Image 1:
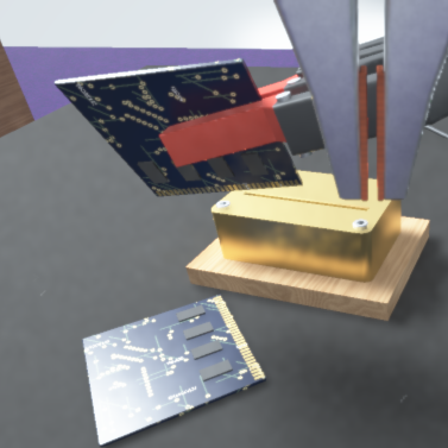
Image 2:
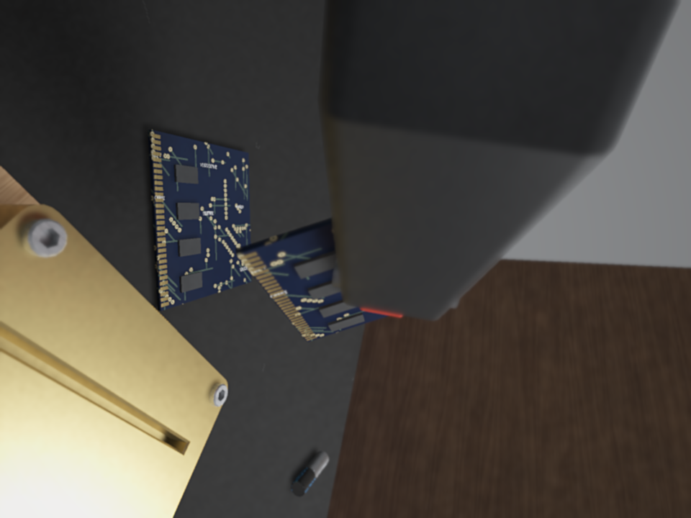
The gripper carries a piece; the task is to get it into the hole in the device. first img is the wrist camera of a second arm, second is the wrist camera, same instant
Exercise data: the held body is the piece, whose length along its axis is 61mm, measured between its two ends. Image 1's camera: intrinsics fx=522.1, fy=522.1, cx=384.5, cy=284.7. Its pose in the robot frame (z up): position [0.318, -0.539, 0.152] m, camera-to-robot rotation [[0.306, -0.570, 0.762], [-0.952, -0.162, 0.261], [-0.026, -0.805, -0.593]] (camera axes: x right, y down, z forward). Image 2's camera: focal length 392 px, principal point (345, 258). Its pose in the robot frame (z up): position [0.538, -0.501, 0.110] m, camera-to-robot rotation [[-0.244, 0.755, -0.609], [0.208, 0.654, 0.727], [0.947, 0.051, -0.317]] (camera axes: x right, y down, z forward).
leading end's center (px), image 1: (228, 190)
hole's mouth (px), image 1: (304, 200)
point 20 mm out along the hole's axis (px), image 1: (299, 161)
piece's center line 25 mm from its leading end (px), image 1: (200, 149)
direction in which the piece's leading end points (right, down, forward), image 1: [0.16, 0.45, 0.88]
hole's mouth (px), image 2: (111, 403)
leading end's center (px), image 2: (279, 306)
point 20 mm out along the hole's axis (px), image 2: (186, 419)
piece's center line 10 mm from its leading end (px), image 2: (312, 296)
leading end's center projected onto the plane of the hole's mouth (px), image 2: (216, 300)
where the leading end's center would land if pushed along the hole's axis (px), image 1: (238, 234)

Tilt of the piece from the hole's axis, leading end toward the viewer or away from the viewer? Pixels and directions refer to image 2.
toward

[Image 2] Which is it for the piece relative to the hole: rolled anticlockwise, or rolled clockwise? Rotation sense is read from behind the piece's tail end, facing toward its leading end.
anticlockwise

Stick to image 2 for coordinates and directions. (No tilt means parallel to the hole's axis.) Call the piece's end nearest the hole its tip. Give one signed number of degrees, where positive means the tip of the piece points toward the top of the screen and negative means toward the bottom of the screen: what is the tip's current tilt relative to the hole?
-25

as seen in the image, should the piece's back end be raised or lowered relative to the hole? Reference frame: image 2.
it should be lowered.

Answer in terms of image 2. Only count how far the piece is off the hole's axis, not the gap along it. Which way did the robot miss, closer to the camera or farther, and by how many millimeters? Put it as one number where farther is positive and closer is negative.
+28 mm

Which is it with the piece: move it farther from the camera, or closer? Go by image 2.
Move it closer to the camera, 28 mm.

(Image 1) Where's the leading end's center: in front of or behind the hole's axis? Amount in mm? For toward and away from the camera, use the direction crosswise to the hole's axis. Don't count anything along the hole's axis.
24 mm in front
